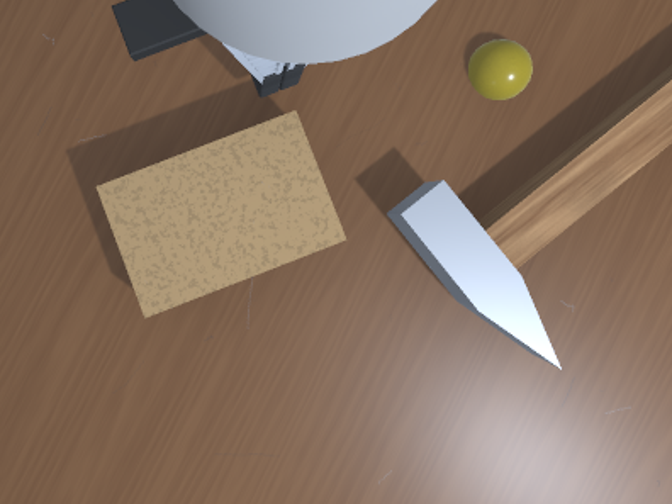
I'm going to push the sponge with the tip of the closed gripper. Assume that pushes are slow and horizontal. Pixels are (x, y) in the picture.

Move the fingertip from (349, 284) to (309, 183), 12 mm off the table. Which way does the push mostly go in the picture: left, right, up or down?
up

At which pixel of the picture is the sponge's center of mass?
(222, 212)

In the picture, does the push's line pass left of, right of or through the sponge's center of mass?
Right of it

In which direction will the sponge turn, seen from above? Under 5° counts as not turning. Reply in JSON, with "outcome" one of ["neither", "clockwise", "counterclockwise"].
{"outcome": "counterclockwise"}
